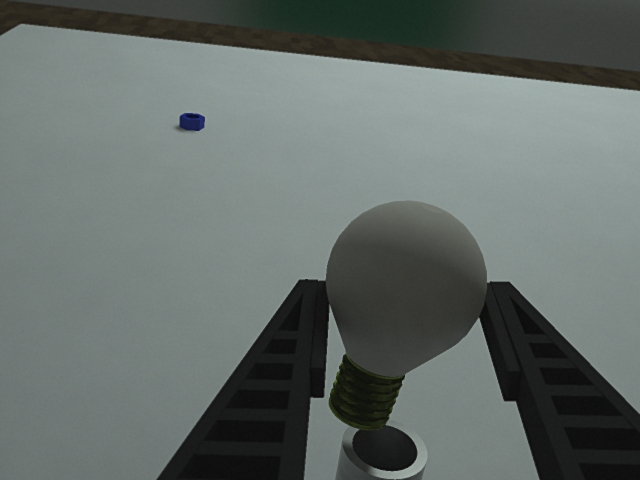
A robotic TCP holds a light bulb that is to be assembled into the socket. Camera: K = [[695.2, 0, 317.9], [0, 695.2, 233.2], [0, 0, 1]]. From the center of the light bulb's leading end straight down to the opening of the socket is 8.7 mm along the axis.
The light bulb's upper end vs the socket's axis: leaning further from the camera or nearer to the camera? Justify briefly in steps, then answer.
If it were straight, the light bulb would be seen about 51° from end-on
It's seen about 58° from end-on
Its upper end leans 58 - 51 = 7° further from the camera, so its bottom points nearer to the camera
=> further
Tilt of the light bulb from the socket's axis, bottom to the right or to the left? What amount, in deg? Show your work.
Bottom at (357, 411)
30 mm back along its center line: (401, 290)
If it were straight, that would be at (379, 292)
The difference has a component of 20.6 px to the right
At about 5.01 px/mm, that's 20.6 / 5.01 = 4.1 mm
Its upper end leans asin(4.1 / 30) = 8° that way, so its bottom points to the left
=> left, 8°
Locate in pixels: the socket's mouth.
(384, 446)
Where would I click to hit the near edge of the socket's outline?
(380, 469)
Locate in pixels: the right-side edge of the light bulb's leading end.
(386, 421)
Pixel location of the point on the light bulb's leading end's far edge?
(360, 395)
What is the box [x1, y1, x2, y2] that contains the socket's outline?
[352, 424, 417, 471]
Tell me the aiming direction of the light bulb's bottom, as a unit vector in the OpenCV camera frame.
[-0.28, 0.90, 0.34]
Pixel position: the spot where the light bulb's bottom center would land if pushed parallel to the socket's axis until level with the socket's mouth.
(351, 441)
